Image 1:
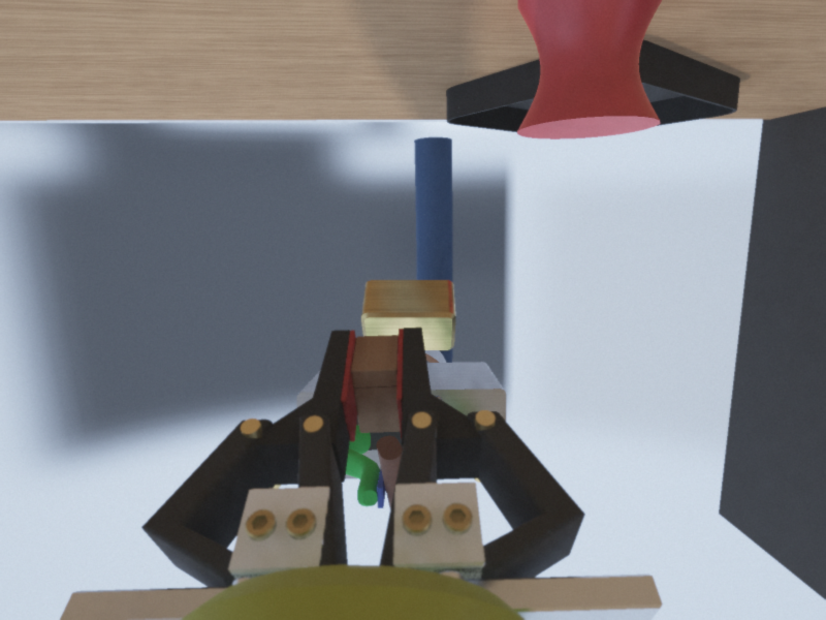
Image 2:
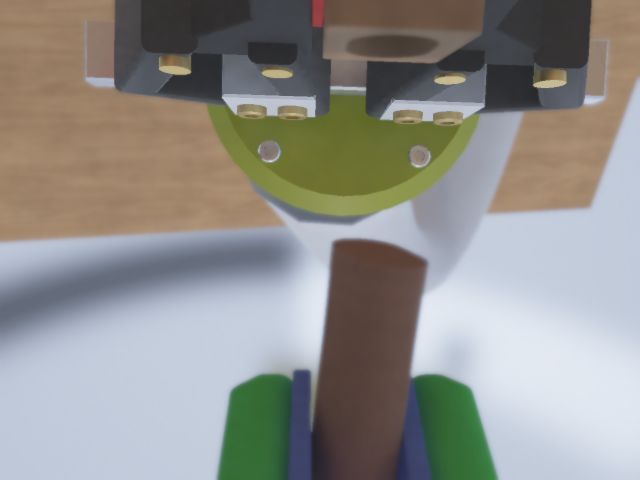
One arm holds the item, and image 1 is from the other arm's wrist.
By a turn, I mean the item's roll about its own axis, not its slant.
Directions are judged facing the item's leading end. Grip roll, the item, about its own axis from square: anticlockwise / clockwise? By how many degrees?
22° anticlockwise

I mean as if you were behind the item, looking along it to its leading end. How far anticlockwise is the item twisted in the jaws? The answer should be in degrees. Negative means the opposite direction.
-22
